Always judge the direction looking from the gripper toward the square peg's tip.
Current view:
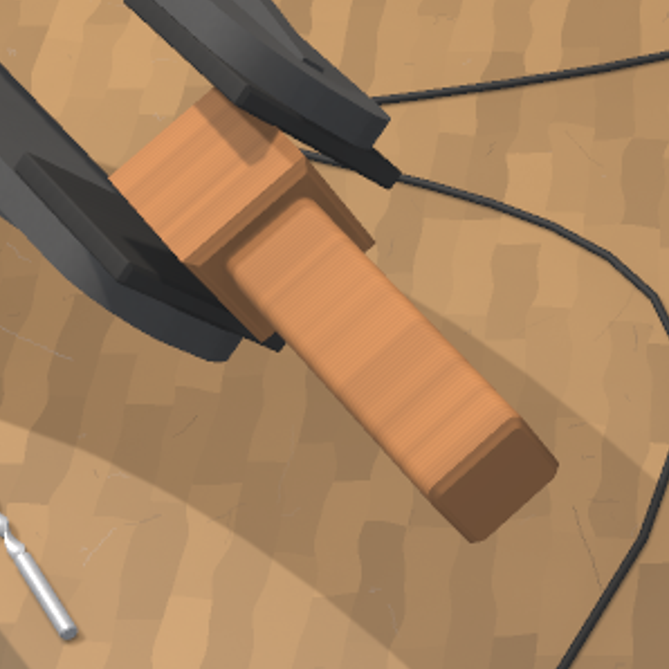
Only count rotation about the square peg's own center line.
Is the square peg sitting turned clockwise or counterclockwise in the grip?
counterclockwise
